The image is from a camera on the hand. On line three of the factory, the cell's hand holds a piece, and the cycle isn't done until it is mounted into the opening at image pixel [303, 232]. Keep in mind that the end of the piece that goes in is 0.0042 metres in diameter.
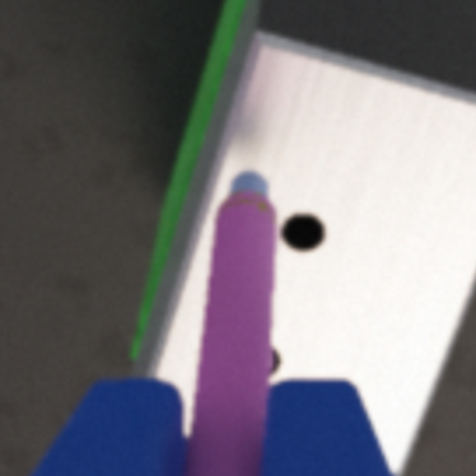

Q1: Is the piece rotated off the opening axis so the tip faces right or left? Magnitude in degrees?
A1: Left, 1°
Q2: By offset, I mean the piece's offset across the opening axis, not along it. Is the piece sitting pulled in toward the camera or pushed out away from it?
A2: Pulled in toward the camera, 7.0 mm.
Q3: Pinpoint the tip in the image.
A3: (249, 187)
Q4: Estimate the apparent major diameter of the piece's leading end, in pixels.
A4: 42 px
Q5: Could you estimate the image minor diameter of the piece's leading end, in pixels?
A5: 37 px
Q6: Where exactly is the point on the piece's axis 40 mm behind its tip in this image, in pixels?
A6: (229, 423)
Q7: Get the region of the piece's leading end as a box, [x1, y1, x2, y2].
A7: [228, 169, 270, 205]
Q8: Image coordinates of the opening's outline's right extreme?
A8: (325, 234)
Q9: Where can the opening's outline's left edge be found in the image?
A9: (281, 230)
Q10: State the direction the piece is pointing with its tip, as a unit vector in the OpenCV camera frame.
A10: [-0.02, -0.40, 0.91]
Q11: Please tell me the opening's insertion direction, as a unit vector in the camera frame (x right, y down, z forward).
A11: [-0.01, -0.39, 0.92]
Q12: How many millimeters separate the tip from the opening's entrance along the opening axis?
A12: 4.4 mm
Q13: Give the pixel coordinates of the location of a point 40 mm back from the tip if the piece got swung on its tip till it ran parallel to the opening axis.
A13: (223, 416)
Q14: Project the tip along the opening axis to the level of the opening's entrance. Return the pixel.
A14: (251, 168)
